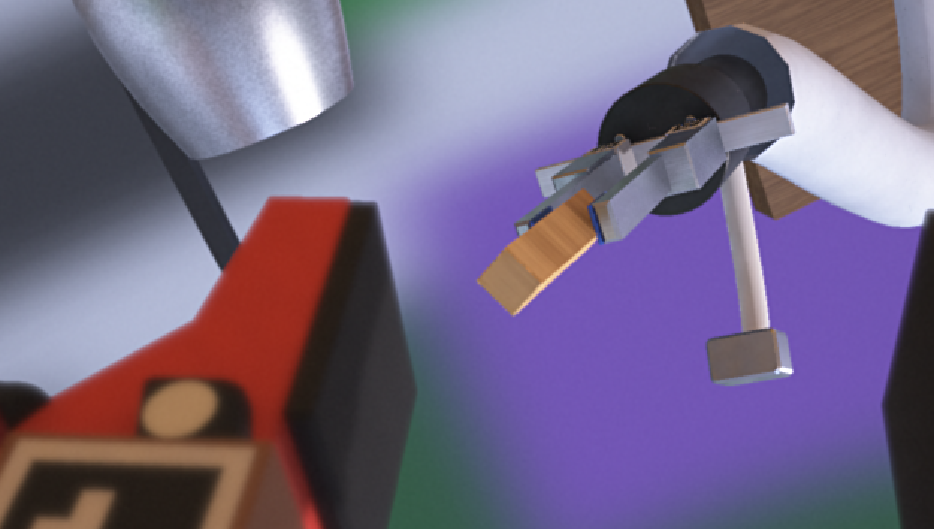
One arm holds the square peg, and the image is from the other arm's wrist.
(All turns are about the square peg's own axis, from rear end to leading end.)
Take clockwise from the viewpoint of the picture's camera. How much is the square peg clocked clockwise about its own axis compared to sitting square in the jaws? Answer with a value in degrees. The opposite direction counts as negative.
-32

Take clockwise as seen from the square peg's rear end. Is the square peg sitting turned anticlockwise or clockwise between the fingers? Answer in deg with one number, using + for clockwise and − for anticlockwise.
32

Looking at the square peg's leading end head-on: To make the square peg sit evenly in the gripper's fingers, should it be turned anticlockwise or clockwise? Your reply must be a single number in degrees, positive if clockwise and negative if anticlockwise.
32

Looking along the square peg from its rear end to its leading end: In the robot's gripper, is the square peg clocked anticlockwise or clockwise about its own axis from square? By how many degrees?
clockwise, 32 degrees
